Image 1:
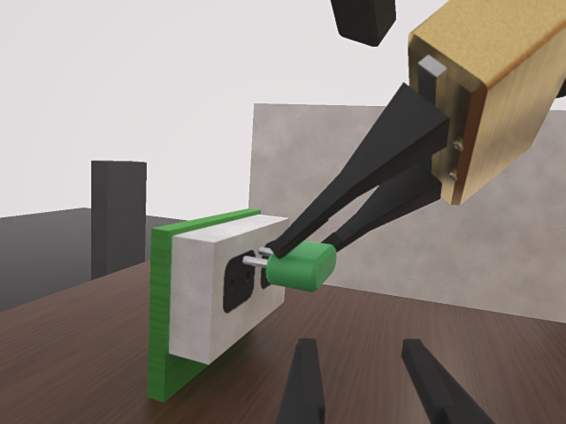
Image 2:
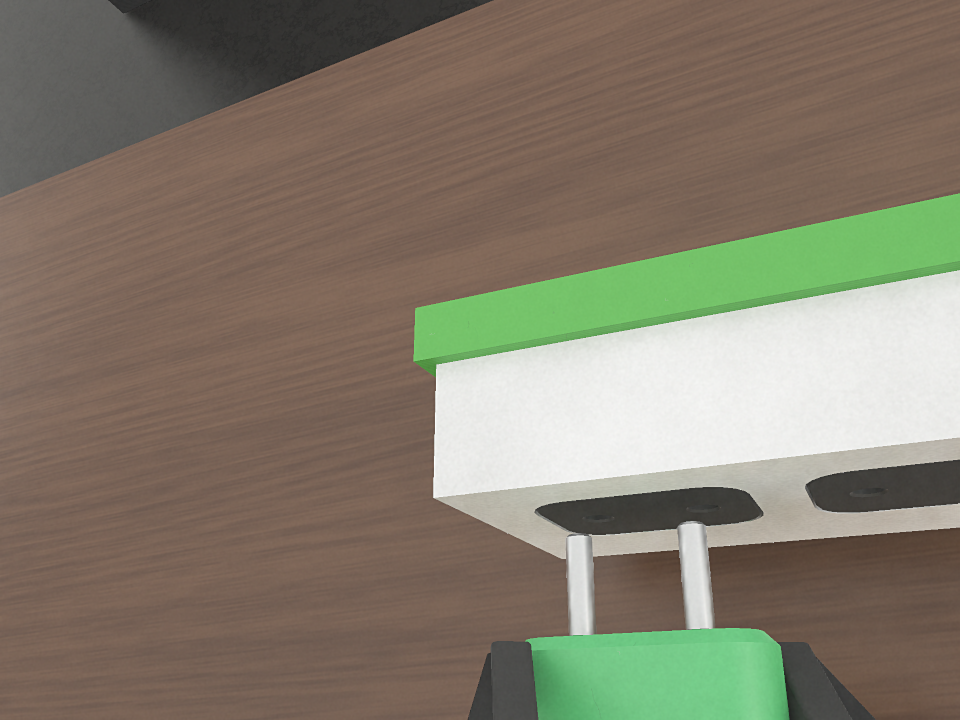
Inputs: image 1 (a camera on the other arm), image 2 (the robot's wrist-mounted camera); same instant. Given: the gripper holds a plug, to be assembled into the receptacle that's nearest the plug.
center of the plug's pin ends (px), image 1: (252, 255)
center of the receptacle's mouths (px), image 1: (240, 280)
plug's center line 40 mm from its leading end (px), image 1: (323, 267)
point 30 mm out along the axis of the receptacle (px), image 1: (291, 290)
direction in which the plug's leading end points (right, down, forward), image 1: [-0.93, -0.11, 0.36]
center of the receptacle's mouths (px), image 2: (649, 513)
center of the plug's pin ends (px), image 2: (633, 529)
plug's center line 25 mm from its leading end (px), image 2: (644, 695)
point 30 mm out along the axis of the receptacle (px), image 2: (662, 694)
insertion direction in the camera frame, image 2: [0.00, -0.92, 0.39]
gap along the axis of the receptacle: 5.7 mm
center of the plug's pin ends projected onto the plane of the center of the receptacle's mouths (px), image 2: (630, 494)
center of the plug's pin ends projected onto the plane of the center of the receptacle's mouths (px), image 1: (242, 253)
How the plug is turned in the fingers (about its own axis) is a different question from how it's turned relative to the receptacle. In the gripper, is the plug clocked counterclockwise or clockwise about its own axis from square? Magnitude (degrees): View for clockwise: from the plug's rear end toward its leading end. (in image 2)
counterclockwise, 29°
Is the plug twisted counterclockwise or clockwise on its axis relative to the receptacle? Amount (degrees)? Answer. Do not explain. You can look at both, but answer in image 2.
counterclockwise, 4°
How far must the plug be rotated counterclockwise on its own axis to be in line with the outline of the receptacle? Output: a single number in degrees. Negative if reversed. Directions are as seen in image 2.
-4
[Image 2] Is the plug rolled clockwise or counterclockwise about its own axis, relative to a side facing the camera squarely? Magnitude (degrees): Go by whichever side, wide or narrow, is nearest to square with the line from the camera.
counterclockwise, 19°
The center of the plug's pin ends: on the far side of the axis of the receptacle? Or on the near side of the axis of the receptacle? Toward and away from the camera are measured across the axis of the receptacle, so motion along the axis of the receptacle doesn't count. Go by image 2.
near side
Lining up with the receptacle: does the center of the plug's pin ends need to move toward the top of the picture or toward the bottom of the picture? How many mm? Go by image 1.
down, 14.4 mm
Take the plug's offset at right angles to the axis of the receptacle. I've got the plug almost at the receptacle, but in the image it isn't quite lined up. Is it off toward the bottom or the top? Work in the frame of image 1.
top
